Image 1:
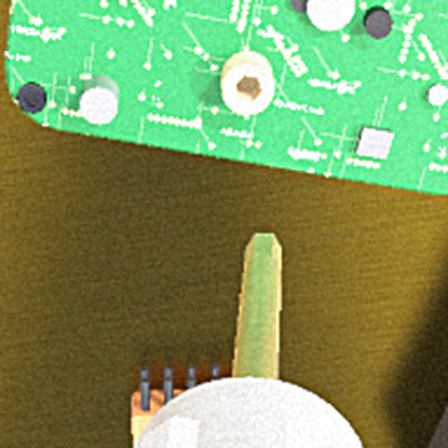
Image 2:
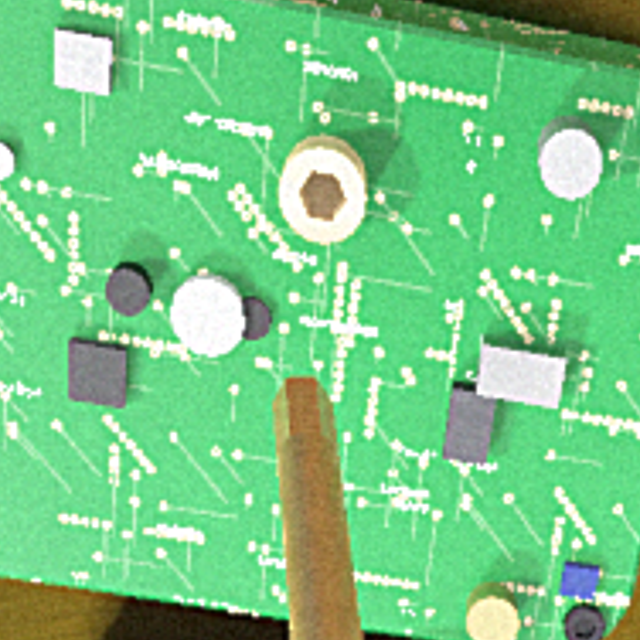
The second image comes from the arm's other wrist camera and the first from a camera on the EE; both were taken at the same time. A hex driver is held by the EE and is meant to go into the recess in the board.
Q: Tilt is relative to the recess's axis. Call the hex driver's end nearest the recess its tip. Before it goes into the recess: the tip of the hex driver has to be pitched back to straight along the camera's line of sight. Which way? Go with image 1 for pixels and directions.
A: Toward the lens
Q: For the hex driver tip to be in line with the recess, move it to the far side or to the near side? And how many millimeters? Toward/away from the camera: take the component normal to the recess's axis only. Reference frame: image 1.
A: far side, 0.6 mm
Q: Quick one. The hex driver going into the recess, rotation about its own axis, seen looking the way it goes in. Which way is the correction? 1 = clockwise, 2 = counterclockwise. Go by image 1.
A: 1
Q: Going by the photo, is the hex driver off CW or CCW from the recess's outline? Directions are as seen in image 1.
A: It's off 11° CCW.
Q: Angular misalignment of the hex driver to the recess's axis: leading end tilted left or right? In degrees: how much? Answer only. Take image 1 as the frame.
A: right, 4°
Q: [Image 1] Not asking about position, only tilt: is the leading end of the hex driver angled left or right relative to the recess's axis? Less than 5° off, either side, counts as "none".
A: none
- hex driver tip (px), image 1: (263, 247)
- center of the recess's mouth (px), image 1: (248, 89)
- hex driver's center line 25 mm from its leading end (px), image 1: (259, 316)
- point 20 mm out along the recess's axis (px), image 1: (254, 130)
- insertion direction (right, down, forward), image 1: [0.00, -0.59, 0.81]
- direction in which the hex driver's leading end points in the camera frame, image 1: [0.09, -0.48, 0.87]
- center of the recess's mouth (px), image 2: (322, 196)
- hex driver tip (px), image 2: (302, 400)
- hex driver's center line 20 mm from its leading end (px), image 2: (315, 530)
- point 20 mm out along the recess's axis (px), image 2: (313, 246)
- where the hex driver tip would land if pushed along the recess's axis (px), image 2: (334, 200)
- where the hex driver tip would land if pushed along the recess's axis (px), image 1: (241, 86)
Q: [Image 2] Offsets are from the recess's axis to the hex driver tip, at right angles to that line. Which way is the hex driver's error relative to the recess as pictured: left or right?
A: Right
